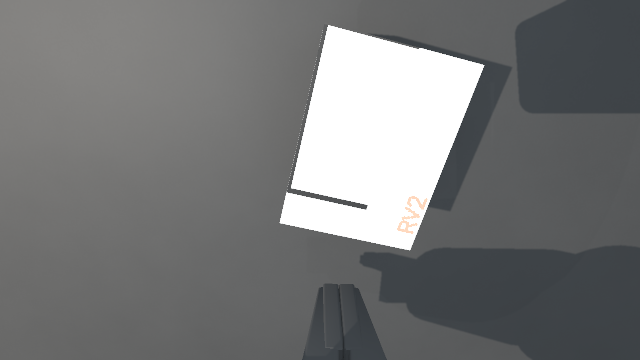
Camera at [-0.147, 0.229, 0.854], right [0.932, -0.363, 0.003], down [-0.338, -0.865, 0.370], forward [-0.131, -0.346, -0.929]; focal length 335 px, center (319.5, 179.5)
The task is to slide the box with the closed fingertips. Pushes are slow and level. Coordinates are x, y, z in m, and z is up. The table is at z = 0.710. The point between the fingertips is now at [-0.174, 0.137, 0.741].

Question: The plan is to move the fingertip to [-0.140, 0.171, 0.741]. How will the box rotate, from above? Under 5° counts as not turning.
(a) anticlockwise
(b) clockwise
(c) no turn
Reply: a

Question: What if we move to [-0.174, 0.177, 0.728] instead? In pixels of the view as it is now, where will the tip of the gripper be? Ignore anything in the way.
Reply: [303, 197]

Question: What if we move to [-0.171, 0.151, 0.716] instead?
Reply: [330, 231]

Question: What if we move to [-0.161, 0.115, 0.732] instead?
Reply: [378, 305]
